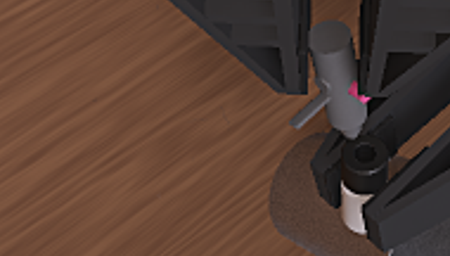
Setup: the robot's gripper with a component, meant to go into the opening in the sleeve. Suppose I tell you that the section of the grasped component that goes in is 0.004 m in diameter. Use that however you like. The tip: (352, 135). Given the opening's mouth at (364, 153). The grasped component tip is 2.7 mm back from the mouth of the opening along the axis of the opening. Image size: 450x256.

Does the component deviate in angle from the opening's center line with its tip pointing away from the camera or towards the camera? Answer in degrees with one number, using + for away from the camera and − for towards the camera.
0

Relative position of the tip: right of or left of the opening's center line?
left

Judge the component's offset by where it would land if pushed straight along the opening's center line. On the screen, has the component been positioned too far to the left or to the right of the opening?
It has been positioned too far to the left.

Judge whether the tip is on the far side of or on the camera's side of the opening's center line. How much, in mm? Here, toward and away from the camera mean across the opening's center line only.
far side, 2.4 mm

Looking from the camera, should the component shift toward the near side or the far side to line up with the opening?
Near side

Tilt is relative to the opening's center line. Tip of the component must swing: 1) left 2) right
1

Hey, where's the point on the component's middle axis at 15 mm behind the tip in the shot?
(341, 88)

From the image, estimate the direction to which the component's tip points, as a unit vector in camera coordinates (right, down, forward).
[0.07, 0.60, 0.79]

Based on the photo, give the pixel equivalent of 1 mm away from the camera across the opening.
4.1

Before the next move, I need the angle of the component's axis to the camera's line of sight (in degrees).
37°

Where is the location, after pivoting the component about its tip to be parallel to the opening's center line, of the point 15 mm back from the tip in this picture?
(352, 87)

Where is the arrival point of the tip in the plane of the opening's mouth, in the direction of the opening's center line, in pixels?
(352, 143)
